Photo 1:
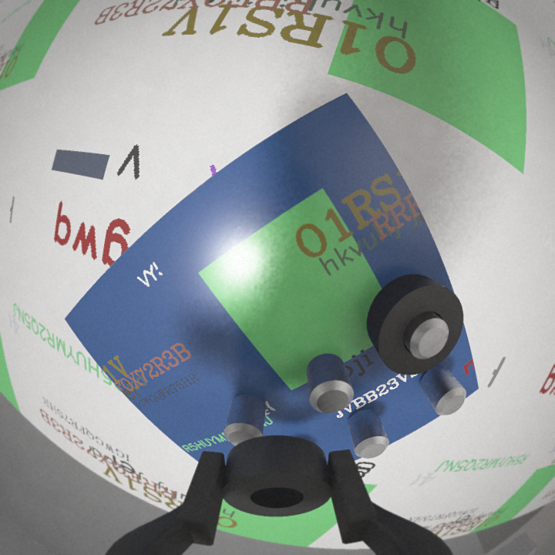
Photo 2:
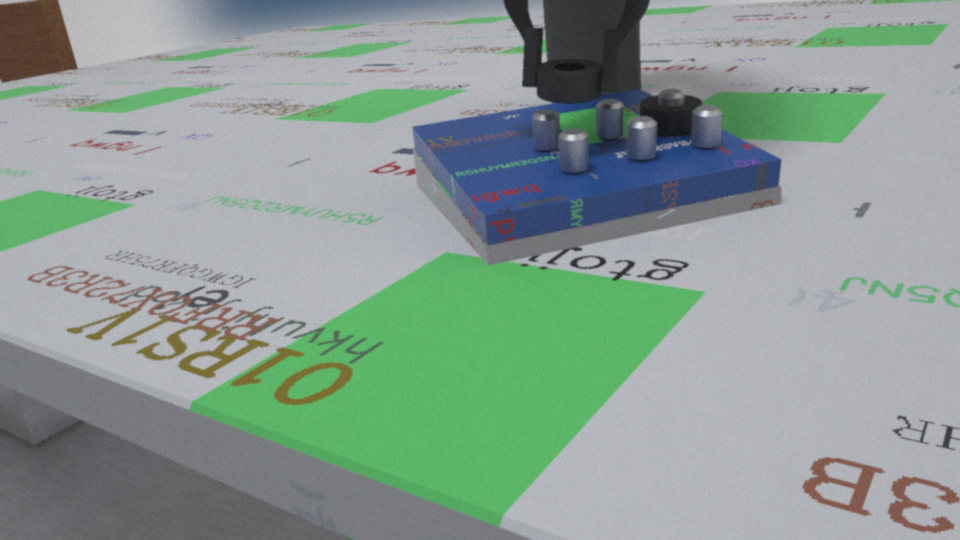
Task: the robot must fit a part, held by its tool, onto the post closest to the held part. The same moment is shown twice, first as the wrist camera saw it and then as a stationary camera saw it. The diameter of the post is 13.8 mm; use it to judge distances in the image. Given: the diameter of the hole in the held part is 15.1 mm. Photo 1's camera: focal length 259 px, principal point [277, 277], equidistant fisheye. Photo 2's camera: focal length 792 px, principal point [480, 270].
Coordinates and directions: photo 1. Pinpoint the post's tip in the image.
[242, 439]

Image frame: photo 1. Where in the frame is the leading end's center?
[276, 463]

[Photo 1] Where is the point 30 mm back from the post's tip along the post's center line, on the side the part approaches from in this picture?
[228, 516]

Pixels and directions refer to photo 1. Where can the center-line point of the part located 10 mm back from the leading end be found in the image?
[276, 489]

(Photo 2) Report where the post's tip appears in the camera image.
[545, 112]

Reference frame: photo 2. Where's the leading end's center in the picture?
[569, 94]

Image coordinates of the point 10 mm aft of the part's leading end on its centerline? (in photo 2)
[569, 73]

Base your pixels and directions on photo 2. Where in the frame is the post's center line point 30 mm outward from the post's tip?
[543, 50]

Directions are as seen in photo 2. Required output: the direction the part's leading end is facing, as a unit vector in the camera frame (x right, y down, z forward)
[0.03, 0.88, 0.48]

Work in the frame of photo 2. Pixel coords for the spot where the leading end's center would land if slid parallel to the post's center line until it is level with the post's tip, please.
[569, 112]

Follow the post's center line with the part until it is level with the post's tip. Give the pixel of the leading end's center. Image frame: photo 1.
[277, 442]

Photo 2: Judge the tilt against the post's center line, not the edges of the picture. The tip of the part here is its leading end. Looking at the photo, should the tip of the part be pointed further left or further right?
It should be pointed further right.

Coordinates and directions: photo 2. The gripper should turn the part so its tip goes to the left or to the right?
So the tip goes to the right.

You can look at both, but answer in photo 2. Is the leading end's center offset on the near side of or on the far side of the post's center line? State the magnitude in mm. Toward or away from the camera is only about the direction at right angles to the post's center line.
Near side, 3 mm

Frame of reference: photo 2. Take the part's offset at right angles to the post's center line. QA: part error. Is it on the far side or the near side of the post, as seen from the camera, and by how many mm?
Near side, 3 mm

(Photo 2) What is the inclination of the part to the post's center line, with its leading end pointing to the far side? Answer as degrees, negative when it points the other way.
1

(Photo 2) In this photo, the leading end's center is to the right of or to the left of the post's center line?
Right

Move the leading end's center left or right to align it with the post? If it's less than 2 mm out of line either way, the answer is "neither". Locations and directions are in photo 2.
Left
